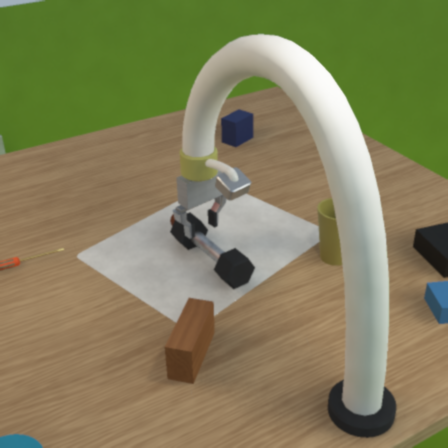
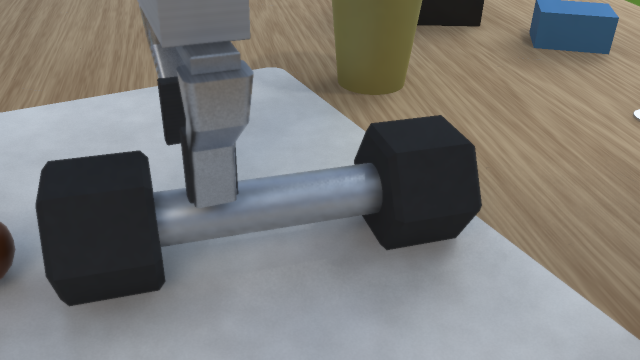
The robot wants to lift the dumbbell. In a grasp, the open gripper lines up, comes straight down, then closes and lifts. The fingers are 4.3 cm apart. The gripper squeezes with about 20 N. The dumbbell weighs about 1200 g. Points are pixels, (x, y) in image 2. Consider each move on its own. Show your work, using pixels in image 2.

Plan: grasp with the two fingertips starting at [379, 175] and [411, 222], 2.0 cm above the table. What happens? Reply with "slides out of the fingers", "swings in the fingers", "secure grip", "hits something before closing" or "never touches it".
Way in: a finger hits the dumbbell at [399, 130].
Answer: hits something before closing

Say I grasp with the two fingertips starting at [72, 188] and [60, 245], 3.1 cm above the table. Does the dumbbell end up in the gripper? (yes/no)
Way in: a finger hits the dumbbell at [42, 204].
Answer: no

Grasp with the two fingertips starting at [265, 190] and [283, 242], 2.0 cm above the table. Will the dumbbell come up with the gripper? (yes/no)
Way in: clear.
The fingers overlap it by 1.9 cm from their tips.
Width at the pads: 2.4 cm
Once gripped, the pads press on it head-on.
Weight: about 1200 g
Center of mass: [269, 203], 0.2 cm horizontally from the middle of where it's gripped
The pads can hold that.
Answer: yes

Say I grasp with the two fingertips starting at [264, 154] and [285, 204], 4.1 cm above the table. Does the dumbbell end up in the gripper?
Way in: clear.
Between the pads: nothing. They close 0.2 cm short of it.
Answer: No.
